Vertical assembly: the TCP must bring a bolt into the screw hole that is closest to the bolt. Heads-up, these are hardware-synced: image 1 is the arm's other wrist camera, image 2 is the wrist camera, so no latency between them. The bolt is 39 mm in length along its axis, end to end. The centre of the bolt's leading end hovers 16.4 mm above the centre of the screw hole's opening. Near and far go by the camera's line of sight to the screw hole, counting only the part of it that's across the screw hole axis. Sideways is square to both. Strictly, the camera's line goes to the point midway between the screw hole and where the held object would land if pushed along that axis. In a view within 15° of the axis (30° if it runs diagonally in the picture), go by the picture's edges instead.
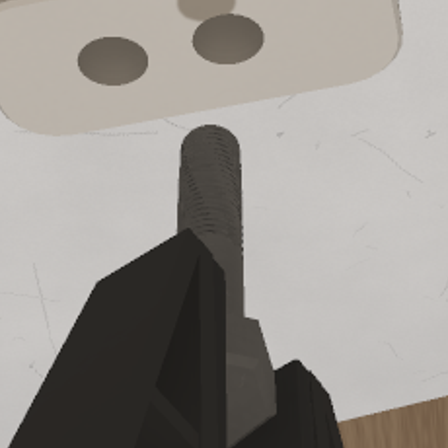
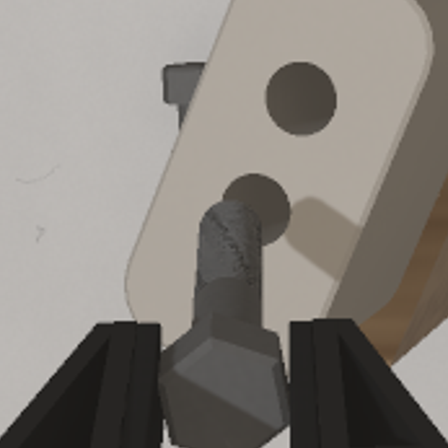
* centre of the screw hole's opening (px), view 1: (228, 39)
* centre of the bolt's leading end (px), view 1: (210, 150)
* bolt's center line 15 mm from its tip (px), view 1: (209, 233)
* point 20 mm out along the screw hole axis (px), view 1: (237, 191)
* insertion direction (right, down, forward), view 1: [-0.04, -0.83, 0.56]
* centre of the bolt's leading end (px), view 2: (230, 229)
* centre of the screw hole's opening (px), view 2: (255, 210)
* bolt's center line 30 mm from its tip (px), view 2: (226, 357)
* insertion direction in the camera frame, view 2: [0.33, -0.13, 0.93]
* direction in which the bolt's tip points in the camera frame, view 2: [0.02, -0.30, 0.95]
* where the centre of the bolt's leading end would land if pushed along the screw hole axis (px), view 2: (284, 202)
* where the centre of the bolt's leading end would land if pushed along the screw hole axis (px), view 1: (203, 27)

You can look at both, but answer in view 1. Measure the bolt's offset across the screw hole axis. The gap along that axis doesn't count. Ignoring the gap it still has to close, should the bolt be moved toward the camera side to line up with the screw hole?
No

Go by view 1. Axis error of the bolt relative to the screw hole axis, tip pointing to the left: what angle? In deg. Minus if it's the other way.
-1

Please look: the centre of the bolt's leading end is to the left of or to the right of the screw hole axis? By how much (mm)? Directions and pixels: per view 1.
left, 2.4 mm

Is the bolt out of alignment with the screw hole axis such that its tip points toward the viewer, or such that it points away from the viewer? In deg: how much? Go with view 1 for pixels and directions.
away, 21°

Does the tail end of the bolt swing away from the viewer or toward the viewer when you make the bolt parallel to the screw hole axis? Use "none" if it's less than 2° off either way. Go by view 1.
away

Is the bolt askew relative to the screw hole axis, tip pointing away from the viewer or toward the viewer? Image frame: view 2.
away

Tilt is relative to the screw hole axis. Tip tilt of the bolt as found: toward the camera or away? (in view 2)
As found, the tip is tilted 12° away from the camera.
